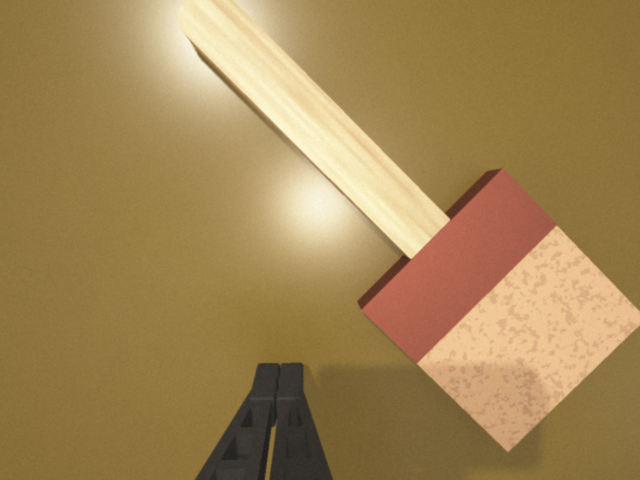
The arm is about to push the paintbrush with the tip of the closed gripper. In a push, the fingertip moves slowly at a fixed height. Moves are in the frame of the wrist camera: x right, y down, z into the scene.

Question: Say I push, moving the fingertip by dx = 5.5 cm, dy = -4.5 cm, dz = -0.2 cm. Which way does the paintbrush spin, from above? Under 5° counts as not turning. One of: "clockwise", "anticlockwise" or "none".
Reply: none

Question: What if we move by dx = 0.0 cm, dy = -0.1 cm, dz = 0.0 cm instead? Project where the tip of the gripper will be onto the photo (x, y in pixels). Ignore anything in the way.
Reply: (280, 373)

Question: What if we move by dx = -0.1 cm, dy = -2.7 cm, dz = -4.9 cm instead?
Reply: (259, 325)
